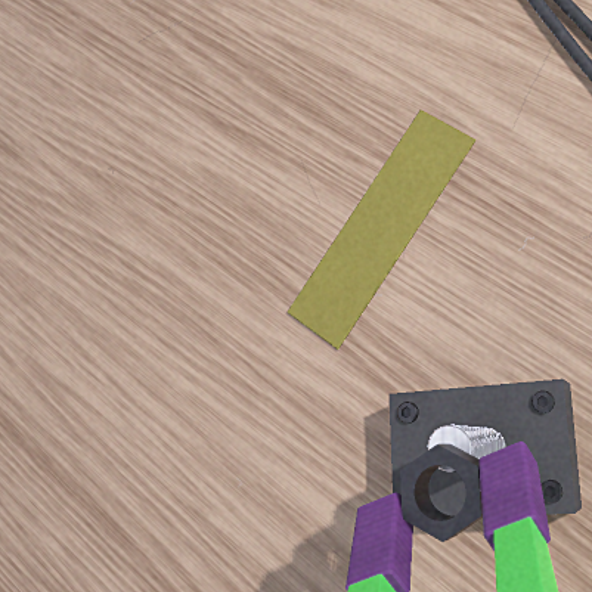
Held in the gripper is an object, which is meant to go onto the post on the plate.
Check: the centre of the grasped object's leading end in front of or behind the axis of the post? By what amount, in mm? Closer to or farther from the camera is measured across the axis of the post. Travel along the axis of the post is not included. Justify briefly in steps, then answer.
Leading end at (452, 489), post at (449, 448)
Gap along the axis ≈ 2.0 mm
Pushed straight on, it lands at (455, 488)
Its miss has a component of 1.5 px toward the viewer
Scale that way ≈ 4.59 px/mm
Offset = 1.5 / 4.59 = 0.3 mm
=> 0.3 mm in front

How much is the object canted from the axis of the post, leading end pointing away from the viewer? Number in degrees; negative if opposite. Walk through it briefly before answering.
Leading end at (452, 489)
10 mm back along its center line: (437, 493)
If it were straight, that would be at (438, 492)
The difference has a component of 1.2 px away from the viewer
At about 4.98 px/mm, that's 1.2 / 4.98 = 0.2 mm
Its back end leans asin(0.2 / 10) = 1° that way, so its leading end points toward the viewer
=> -1

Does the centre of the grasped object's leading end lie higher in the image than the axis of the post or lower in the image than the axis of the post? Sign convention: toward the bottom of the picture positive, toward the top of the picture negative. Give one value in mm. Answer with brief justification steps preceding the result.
Leading end at (452, 489), post at (449, 448)
Gap along the axis ≈ 2.0 mm
Pushed straight on, it lands at (455, 488)
Its miss has a component of 40.8 px toward the bottom of the picture
Scale that way ≈ 4.9 px/mm
Offset = 40.8 / 4.9 = 8.3 mm
=> 8.3
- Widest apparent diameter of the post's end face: 46 px
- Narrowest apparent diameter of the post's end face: 43 px
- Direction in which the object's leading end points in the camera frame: [0.30, 0.17, 0.94]
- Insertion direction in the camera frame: [0.28, 0.19, 0.94]
